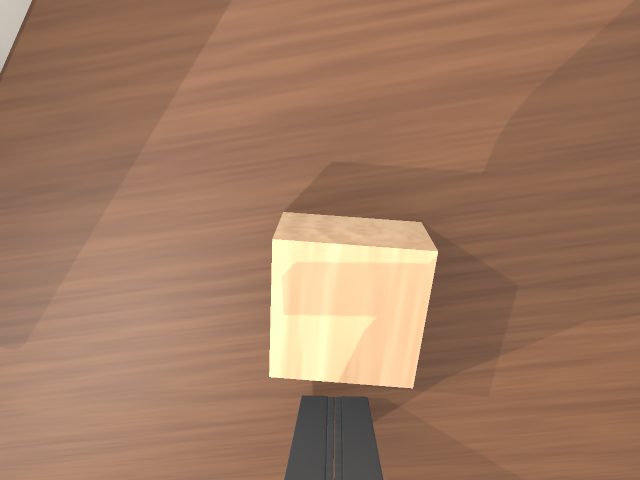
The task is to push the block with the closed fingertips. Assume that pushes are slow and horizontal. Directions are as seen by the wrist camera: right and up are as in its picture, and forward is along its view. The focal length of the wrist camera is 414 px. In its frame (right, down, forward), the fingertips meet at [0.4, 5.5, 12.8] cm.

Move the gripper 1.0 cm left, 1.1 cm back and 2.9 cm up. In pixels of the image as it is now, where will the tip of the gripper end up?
[301, 333]

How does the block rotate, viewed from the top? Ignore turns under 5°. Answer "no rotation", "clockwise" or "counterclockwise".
clockwise
